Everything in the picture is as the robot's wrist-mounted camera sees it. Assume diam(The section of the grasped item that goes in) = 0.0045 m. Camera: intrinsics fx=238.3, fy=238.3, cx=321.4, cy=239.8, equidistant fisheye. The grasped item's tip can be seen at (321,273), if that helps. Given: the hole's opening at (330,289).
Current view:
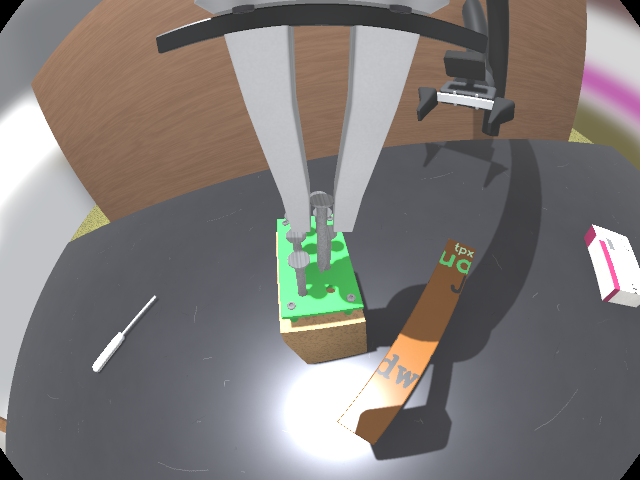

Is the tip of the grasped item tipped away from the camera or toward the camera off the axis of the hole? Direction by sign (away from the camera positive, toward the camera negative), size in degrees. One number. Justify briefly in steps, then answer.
If it were straight, the grasped item would be seen about 36° from end-on
It's seen about 43° from end-on
Its back end leans 43 - 36 = 7° away from the camera, so its tip points toward the camera
=> -7
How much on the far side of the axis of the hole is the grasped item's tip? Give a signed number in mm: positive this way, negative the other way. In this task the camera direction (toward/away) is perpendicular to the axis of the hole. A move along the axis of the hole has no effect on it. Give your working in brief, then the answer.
Tip at (321,273), hole at (330,289)
Gap along the axis ≈ 9.6 mm
Pushed straight in, it lands at (321,284)
Its miss has a component of 4.8 px away from the camera
Scale that way ≈ 1.6 px/mm
Offset = 4.8 / 1.6 = 3.0 mm
=> +3.0
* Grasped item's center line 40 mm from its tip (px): (321,202)
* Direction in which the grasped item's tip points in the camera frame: [0.00, 0.78, 0.63]
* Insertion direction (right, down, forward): [0.00, 0.70, 0.72]
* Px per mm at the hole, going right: 1.9
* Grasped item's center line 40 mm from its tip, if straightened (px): (321,209)
